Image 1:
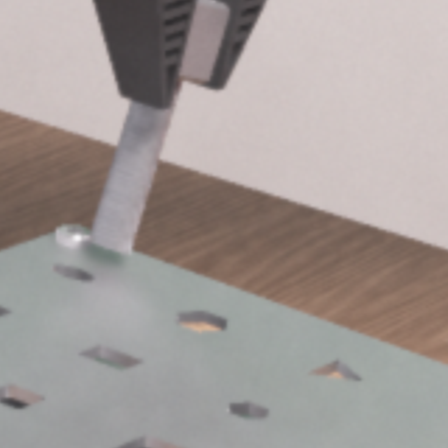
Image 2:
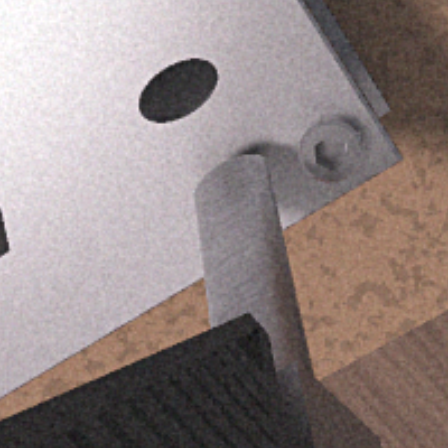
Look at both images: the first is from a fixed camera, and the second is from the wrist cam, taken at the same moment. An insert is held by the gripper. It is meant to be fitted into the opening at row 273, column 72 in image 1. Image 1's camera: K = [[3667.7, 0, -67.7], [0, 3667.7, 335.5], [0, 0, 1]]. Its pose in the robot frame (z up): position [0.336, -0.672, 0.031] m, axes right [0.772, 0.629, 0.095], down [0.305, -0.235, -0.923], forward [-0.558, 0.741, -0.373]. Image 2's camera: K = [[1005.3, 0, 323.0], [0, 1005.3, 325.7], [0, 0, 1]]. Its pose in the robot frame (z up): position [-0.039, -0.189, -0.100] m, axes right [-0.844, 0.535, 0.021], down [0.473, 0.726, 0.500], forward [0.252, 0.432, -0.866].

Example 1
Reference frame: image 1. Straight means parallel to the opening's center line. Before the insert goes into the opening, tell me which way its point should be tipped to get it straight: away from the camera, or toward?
Away

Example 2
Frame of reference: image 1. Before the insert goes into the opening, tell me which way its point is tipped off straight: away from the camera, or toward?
Toward

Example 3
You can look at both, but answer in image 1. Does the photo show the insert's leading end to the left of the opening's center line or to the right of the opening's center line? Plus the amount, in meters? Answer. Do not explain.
0.0058 m right

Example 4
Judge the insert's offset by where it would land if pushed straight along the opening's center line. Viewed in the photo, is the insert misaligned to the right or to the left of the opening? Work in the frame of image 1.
Right

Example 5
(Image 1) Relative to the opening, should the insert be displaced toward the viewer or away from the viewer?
Toward the viewer

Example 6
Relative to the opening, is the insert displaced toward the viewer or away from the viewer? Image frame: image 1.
Away from the viewer

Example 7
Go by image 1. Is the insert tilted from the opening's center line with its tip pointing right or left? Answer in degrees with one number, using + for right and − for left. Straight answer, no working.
-10

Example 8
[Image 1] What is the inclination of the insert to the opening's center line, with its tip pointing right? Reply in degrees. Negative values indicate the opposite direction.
-10
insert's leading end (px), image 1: [109, 247]
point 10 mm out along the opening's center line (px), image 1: [79, 220]
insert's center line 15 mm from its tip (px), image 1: [133, 167]
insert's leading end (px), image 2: [230, 181]
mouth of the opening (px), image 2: [178, 91]
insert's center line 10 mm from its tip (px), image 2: [241, 244]
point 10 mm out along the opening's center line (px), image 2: [166, 123]
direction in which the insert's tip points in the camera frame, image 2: [-0.17, -0.70, 0.70]
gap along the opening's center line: 0.0027 m
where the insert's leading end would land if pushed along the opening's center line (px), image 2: [232, 171]
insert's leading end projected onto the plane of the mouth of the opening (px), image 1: [107, 261]
